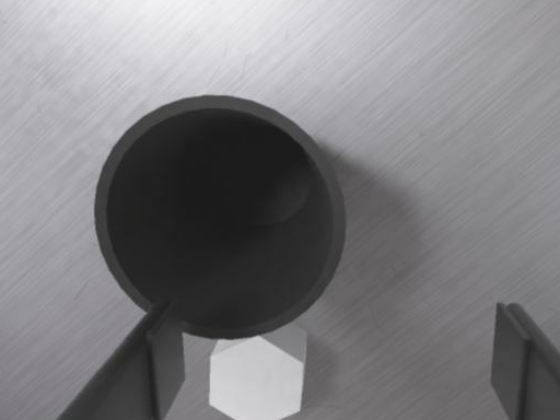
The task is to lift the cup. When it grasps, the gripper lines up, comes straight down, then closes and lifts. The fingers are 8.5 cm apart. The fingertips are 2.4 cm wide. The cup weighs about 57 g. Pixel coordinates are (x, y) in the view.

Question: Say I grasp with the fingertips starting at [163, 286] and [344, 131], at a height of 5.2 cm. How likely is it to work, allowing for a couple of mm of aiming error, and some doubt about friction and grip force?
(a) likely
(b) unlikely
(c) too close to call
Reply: a
